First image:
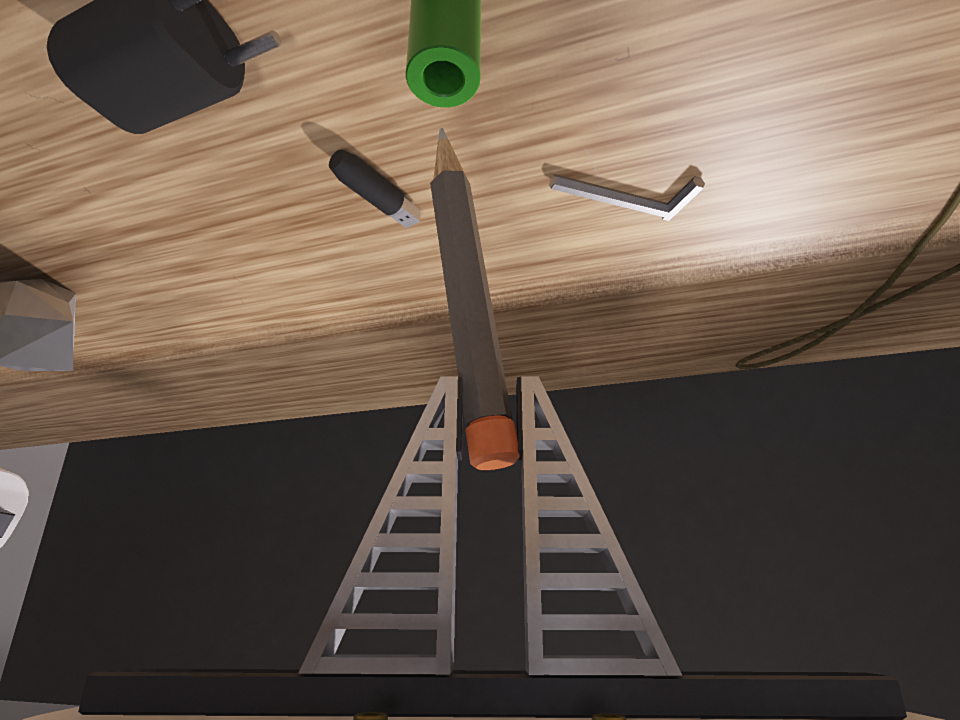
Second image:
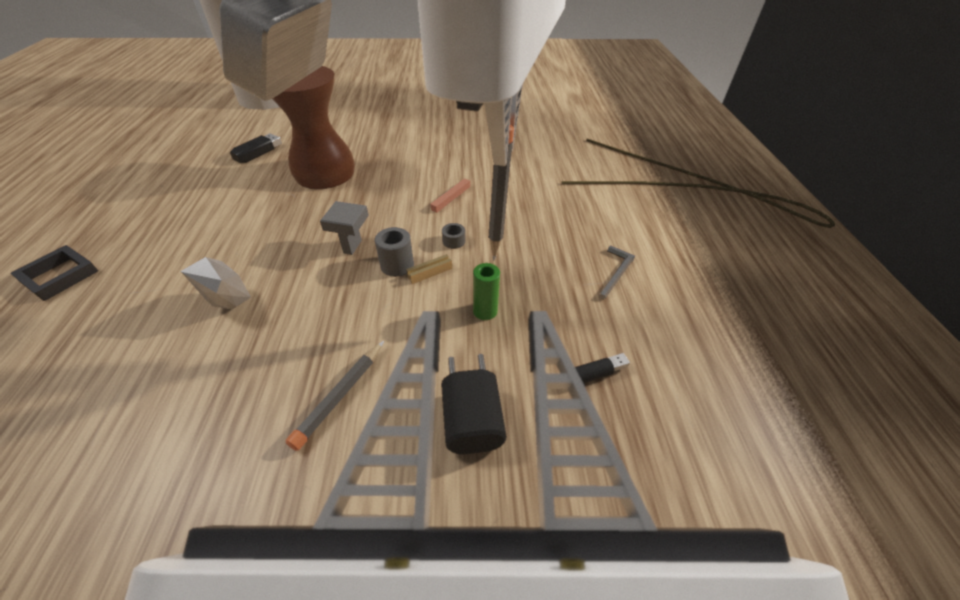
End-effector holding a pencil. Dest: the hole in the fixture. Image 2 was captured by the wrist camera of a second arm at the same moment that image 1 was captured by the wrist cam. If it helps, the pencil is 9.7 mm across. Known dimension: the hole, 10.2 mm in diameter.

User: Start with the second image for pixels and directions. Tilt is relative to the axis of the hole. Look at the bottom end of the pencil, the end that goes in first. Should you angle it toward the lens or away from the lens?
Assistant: away

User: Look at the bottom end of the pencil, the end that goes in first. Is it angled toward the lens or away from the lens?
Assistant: toward

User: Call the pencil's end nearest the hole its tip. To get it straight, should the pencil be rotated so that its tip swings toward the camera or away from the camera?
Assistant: Away from the camera

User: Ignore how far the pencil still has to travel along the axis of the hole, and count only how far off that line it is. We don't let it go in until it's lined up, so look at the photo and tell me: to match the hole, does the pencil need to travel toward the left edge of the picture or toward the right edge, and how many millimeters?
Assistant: Toward the left edge, 4.5 mm

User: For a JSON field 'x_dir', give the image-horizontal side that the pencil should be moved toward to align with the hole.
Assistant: left

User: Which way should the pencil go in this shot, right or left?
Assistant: It should go left.

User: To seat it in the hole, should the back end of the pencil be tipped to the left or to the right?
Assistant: left

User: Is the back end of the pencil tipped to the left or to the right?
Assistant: right

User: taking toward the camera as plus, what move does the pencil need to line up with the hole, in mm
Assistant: -1.4 mm
